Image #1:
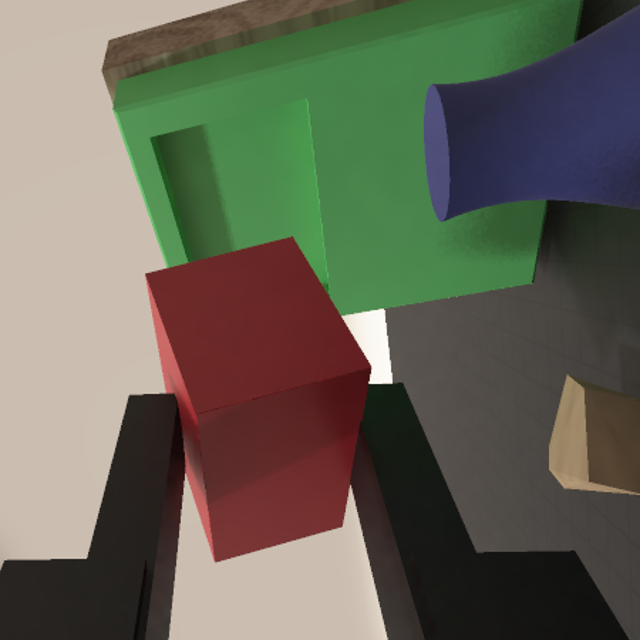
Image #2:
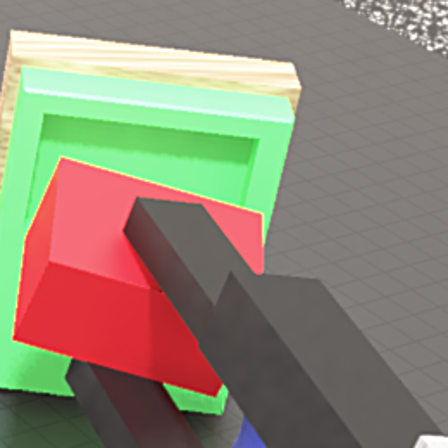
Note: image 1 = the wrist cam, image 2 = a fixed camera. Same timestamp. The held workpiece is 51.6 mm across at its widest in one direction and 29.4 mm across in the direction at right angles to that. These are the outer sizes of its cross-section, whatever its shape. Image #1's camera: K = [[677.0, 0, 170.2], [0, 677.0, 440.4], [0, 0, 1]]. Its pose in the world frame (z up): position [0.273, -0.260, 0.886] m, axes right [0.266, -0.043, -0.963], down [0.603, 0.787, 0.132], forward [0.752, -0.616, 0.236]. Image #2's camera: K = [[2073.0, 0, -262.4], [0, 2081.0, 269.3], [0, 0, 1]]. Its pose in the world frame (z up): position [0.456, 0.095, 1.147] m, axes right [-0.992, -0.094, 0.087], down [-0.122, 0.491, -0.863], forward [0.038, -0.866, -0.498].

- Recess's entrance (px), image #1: [249, 228]
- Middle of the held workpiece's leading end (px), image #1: [225, 349]
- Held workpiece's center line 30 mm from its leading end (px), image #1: [270, 454]
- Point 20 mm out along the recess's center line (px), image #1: [252, 280]
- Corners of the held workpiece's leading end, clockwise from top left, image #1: [144, 273], [292, 235], [285, 406], [173, 436]
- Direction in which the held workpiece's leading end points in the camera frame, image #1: [-0.24, -0.76, 0.60]
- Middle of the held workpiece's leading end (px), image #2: [141, 225]
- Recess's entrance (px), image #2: [139, 184]
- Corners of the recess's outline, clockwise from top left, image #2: [43, 112], [260, 138], [232, 253], [23, 228]
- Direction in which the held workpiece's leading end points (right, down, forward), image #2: [0.18, -0.70, 0.69]
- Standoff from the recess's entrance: 37.5 mm
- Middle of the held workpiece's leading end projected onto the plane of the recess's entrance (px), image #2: [130, 158]
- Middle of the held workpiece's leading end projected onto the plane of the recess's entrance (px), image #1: [224, 246]
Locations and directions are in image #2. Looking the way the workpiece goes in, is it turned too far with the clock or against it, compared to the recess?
With it
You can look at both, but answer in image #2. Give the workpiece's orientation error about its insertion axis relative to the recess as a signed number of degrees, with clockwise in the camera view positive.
9°
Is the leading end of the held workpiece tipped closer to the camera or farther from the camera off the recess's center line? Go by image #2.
Closer
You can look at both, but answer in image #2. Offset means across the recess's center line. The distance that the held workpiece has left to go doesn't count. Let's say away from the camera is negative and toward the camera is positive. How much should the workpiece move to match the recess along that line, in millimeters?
-7.9 mm
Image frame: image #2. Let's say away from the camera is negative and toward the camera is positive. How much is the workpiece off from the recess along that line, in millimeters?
+7.9 mm
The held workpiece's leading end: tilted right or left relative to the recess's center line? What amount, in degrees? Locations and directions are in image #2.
Right, 9°
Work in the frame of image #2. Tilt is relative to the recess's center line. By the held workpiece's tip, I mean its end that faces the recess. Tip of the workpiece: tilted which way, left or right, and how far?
9° to the right
